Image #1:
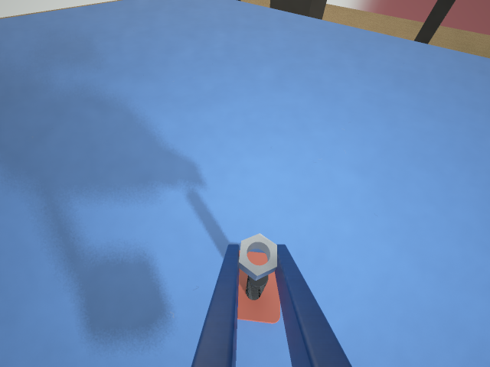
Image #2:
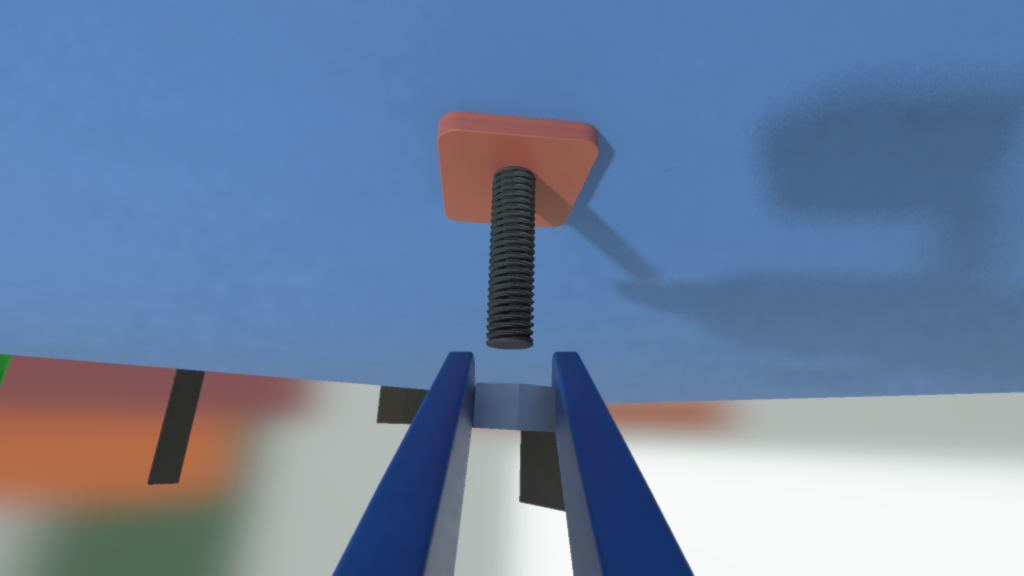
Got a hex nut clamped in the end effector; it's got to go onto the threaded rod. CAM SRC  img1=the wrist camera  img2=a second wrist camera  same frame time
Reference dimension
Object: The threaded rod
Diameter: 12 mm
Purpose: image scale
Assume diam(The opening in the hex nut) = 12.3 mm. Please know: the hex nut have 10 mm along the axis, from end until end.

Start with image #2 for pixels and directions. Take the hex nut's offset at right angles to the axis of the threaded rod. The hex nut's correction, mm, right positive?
-1 mm
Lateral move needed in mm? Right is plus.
-1 mm
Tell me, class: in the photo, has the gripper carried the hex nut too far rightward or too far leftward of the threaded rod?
It has carried it too far rightward.
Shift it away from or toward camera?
Toward
